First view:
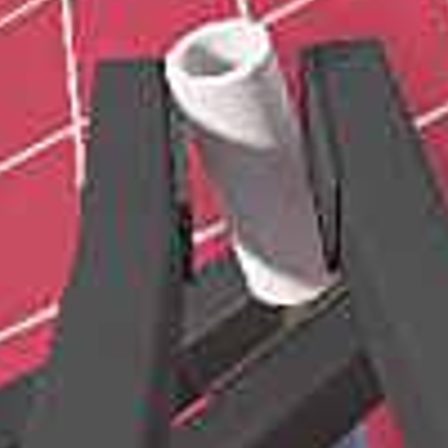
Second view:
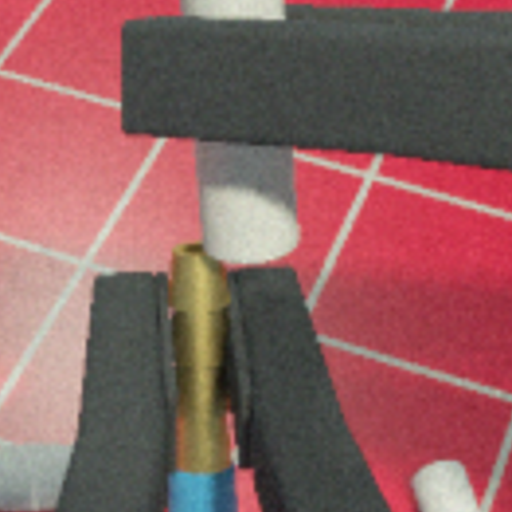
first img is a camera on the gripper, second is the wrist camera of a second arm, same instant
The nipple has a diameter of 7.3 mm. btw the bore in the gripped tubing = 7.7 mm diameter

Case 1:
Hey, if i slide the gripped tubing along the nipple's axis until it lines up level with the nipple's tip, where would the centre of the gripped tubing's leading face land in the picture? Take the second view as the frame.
(250, 257)

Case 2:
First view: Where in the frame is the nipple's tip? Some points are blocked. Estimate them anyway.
(301, 240)

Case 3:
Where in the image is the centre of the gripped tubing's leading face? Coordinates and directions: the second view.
(250, 242)

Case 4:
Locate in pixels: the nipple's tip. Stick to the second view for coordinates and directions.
(197, 248)

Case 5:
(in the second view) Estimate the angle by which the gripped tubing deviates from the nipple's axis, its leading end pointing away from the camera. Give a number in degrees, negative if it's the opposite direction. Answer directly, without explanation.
8

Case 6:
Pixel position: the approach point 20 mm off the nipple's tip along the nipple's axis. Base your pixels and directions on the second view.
(191, 73)

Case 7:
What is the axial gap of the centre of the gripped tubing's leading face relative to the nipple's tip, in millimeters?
1.7 mm

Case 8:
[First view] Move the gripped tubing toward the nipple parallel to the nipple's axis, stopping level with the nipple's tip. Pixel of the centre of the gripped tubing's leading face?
(298, 282)

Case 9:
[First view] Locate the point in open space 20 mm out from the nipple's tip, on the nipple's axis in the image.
(281, 98)

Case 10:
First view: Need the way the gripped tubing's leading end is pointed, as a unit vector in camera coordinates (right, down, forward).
[0.32, 0.81, 0.49]

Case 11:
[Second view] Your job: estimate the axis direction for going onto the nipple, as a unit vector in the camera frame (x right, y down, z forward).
[0.05, 0.96, 0.26]

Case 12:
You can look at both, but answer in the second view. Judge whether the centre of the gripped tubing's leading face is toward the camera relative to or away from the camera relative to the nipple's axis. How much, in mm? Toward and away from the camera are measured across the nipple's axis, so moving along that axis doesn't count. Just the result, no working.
Toward, 3.5 mm

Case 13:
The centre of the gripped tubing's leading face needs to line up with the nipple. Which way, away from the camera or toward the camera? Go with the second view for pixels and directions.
Away

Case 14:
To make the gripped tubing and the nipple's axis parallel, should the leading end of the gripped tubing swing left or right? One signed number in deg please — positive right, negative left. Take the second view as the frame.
-3

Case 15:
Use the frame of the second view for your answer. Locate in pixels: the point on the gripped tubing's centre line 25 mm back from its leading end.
(233, 25)

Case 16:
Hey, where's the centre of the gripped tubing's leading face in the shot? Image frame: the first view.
(297, 270)

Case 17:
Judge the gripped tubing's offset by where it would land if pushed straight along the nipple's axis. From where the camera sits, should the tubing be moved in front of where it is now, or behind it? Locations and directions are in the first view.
behind
